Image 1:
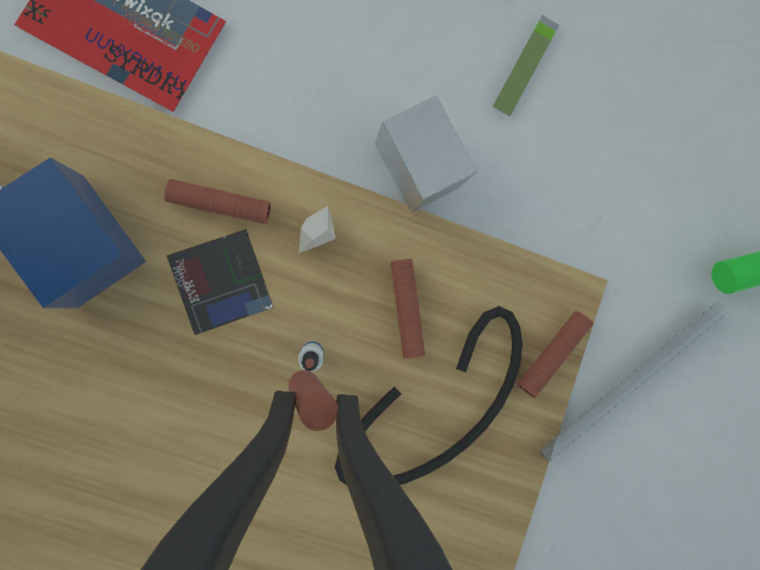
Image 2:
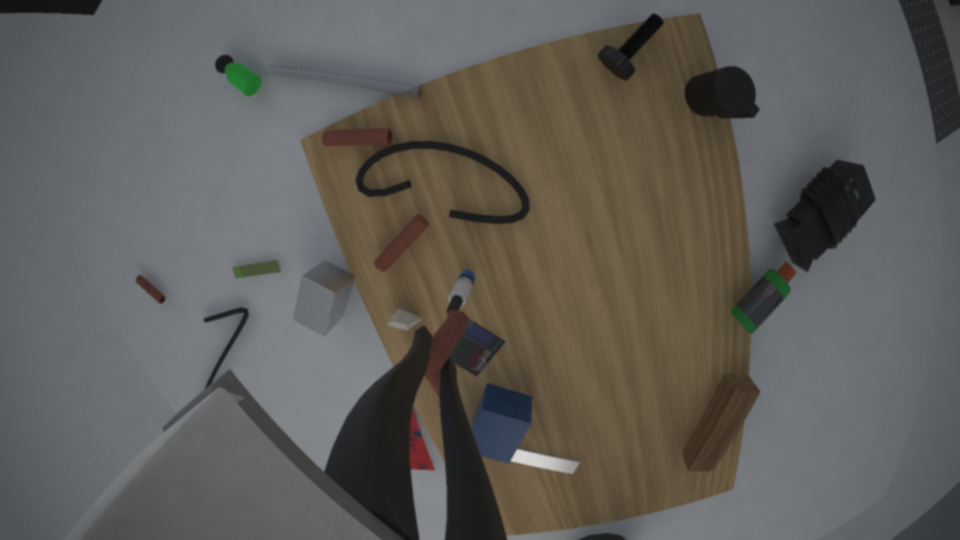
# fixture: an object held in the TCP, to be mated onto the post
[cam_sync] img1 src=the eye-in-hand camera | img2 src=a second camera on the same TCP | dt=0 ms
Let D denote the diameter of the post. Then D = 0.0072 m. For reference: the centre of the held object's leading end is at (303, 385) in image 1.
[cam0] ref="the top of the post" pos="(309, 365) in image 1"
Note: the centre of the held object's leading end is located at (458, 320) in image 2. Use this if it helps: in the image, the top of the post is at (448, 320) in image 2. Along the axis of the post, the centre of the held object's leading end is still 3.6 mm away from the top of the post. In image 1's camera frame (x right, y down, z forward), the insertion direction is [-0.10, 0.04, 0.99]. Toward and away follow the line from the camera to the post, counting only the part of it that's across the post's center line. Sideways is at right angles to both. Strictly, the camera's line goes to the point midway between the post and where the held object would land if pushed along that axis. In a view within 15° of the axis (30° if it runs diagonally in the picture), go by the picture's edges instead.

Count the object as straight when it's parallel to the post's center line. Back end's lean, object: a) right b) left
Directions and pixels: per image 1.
a

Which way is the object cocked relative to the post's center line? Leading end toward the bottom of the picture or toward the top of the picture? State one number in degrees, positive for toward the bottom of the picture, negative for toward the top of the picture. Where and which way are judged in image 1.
-1

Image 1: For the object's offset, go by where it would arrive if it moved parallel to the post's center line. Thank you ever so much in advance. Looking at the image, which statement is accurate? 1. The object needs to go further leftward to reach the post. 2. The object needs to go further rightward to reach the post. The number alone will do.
2

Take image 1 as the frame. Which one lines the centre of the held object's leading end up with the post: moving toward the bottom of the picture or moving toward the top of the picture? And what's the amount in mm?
up, 6.9 mm
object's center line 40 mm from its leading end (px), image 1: (315, 405)
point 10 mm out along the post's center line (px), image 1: (308, 368)
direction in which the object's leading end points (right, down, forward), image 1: [-0.23, 0.03, 0.97]
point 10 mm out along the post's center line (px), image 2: (444, 329)
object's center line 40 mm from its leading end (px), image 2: (436, 352)
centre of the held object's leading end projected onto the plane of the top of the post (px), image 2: (459, 316)
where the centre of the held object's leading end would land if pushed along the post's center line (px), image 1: (303, 383)

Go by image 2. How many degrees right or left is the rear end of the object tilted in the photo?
6° left.

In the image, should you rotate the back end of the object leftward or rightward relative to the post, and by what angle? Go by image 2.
Rightward, 6°
